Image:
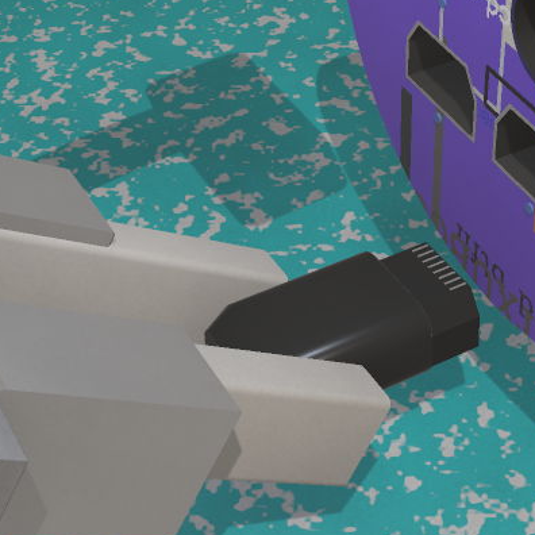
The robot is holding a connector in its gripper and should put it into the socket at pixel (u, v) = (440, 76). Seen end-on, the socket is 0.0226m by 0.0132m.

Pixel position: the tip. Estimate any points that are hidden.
(448, 288)

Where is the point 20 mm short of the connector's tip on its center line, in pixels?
(359, 325)

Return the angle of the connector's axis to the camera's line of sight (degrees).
65

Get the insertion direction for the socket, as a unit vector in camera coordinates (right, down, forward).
[0.89, -0.31, 0.35]

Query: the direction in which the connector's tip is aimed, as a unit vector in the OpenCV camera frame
[0.88, -0.32, 0.36]

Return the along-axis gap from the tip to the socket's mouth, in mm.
3

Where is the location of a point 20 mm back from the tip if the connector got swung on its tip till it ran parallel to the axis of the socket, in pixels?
(358, 323)

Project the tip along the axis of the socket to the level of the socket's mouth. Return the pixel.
(459, 283)

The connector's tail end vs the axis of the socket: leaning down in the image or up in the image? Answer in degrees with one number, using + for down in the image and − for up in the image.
1

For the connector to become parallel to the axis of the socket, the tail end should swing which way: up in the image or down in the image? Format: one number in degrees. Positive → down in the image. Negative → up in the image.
-1

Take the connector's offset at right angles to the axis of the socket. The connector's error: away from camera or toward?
Away from the camera.

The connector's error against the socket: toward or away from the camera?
Away
